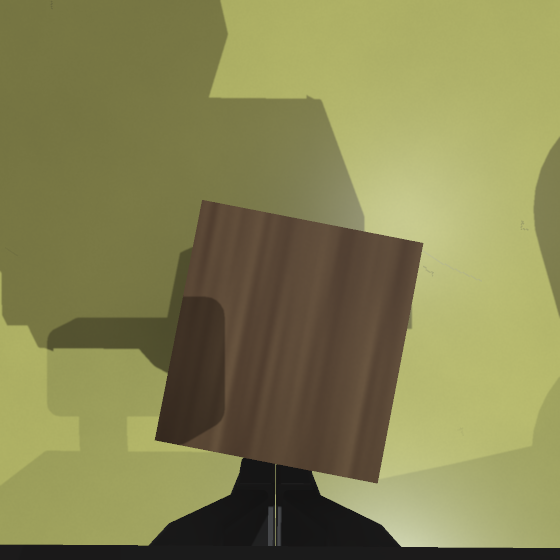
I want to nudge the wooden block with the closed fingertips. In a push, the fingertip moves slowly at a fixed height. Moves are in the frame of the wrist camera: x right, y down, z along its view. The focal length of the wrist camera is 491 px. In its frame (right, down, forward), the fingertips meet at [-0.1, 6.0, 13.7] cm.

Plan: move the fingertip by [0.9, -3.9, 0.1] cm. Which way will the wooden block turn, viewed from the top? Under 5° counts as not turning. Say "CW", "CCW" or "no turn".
CCW
